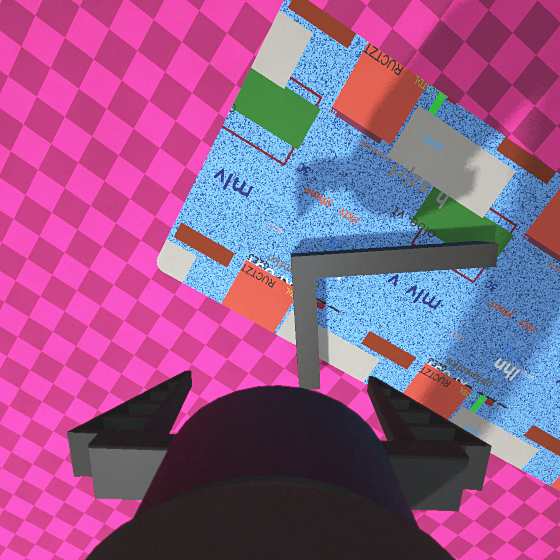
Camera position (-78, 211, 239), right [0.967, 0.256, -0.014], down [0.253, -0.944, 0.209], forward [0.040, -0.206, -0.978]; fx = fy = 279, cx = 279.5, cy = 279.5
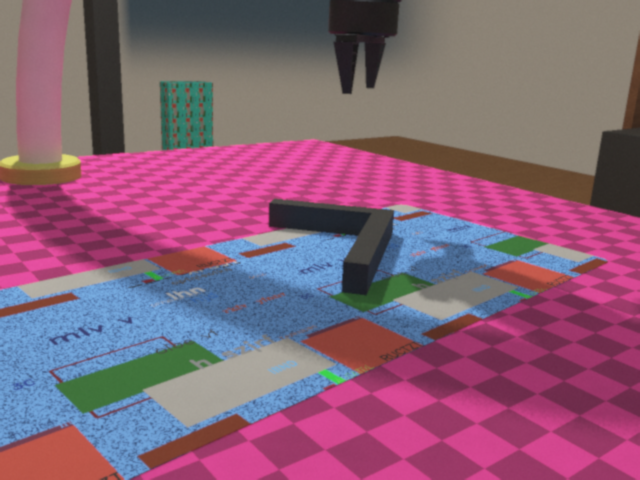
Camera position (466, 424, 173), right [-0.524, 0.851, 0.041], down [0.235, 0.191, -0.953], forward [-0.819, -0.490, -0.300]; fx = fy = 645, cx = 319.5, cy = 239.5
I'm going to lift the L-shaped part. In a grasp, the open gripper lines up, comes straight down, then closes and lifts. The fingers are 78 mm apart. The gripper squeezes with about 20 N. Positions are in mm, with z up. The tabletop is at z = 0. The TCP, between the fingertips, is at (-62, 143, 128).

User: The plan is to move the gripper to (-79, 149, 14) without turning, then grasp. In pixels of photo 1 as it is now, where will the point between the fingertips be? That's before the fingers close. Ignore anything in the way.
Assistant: (263, 292)

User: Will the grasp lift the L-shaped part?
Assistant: No

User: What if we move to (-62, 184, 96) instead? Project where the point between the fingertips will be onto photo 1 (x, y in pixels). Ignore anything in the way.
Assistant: (300, 279)
